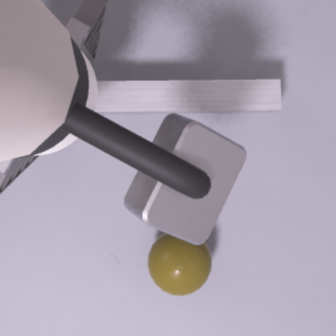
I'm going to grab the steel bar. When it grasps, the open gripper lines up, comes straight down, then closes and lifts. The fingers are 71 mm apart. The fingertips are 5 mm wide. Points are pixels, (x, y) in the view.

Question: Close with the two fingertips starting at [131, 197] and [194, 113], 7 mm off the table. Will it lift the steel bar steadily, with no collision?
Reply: No.
